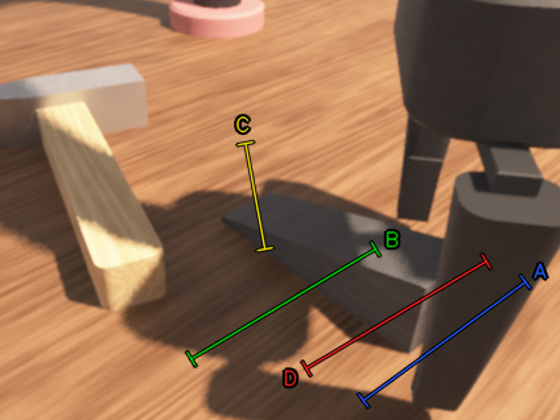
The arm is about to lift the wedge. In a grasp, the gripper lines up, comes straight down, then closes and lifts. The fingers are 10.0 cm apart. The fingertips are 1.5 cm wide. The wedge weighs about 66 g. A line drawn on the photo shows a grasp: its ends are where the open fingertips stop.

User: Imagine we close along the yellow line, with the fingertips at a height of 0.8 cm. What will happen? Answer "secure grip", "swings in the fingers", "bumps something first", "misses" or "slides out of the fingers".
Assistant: bumps something first
